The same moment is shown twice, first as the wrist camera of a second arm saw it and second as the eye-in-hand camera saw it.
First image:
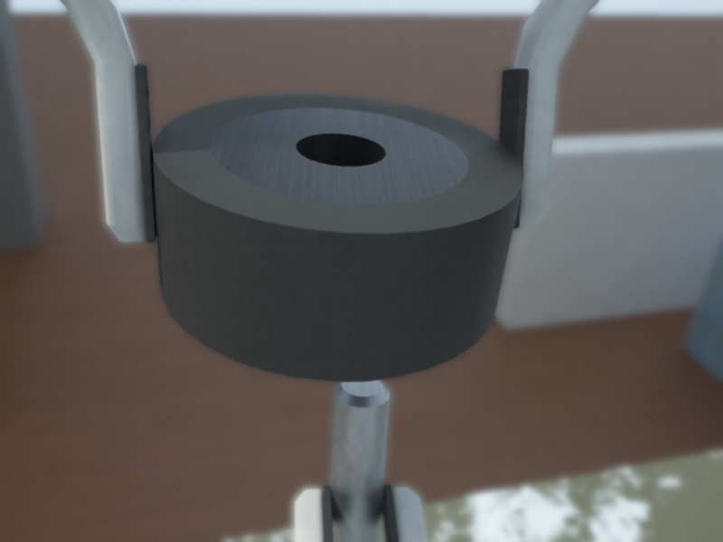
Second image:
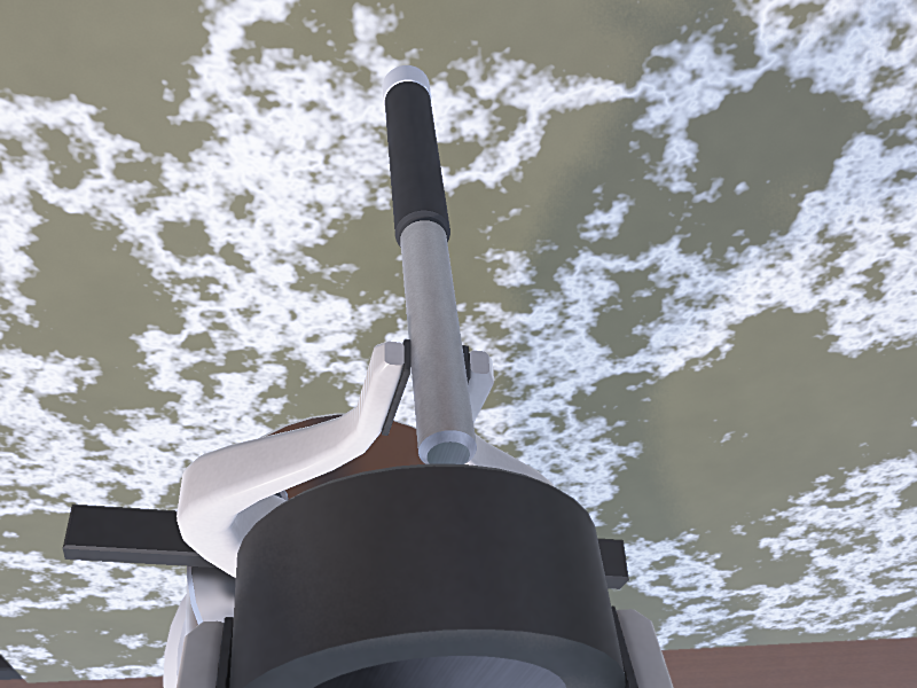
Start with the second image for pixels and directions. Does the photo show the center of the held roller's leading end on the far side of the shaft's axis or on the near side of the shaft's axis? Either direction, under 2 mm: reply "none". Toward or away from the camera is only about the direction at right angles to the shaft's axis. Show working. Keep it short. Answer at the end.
The second image: leading end at [418, 554], shaft at [448, 456]
The first image: leading end at [330, 282], shaft at [362, 385]
Let g be the gap along the axis, d the offset away from the second image's camera, and s the offset to the right in the second image
s ≈ -4.5 mm
In the second image it looks 10.3 mm out along the axis: 0.76 g + 0.65 d + 0.02 s = 10.3
In the first image it looks 11.9 mm out along the axis: 0.86 g - 0.47 d + 0.19 s = 11.9
Solving: g = 14.4 mm, d = -0.8 mm
Answer: none
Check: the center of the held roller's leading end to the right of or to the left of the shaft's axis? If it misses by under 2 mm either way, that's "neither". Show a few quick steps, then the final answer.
Leading end at [418, 554], shaft at [448, 456]
Gap along the axis ≈ 14.4 mm
Pushed straight on, it lands at [411, 455]
Its miss has a component of 37.0 px left
Scale that way ≈ 8.19 px/mm
Offset = 37.0 / 8.19 = 4.5 mm
Answer: Left
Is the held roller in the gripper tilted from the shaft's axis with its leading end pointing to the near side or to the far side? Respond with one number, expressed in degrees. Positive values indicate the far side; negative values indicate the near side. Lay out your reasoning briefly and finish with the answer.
Leading end at [418, 554]
10 mm back along its center line: [425, 641]
If it were straight, that would be at [425, 635]
The difference has a component of 7.5 px to the far side
At about 5.04 px/mm, that's 7.5 / 5.04 = 1.5 mm
Its tail end leans asin(1.5 / 10) = 9° that way, so its leading end points to the near side
Answer: -9
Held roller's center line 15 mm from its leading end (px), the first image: [339, 165]
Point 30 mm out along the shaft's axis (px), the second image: [474, 685]
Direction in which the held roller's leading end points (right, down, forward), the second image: [-0.09, -0.78, 0.62]
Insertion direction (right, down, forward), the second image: [-0.10, -0.68, 0.73]
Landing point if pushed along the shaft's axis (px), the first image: [326, 387]
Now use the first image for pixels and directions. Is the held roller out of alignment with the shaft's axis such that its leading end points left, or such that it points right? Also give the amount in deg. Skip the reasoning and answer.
Left, 2°
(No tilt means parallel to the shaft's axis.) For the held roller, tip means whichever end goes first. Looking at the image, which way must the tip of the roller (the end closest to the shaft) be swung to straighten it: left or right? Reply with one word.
right
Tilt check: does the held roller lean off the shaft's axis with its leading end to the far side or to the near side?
Far side
